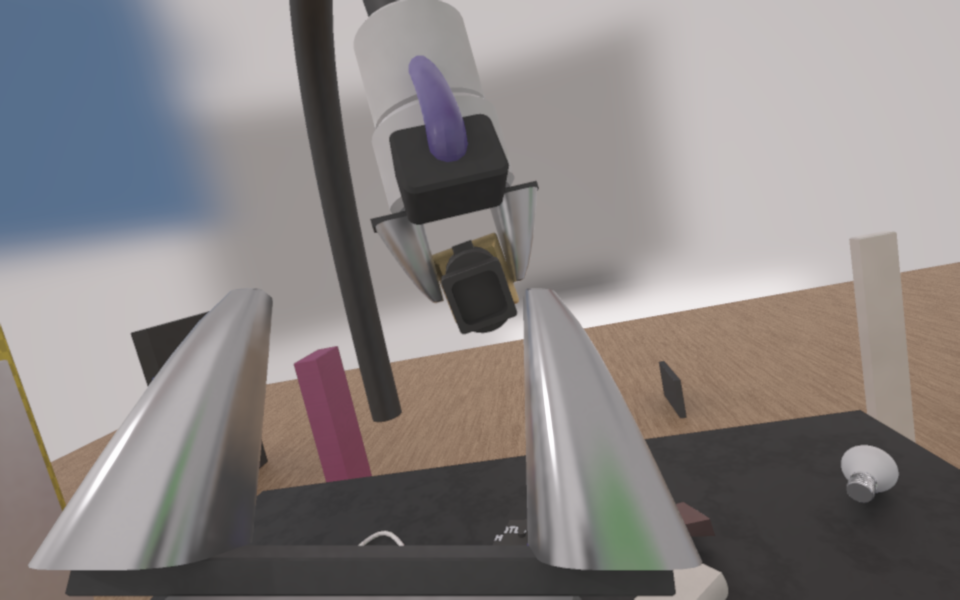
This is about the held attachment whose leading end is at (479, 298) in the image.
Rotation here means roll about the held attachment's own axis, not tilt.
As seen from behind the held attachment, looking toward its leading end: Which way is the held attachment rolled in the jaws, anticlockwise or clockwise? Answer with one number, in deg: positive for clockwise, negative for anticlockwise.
+7.5

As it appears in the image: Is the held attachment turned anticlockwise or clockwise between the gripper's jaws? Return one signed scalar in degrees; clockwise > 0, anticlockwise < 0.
-7.5
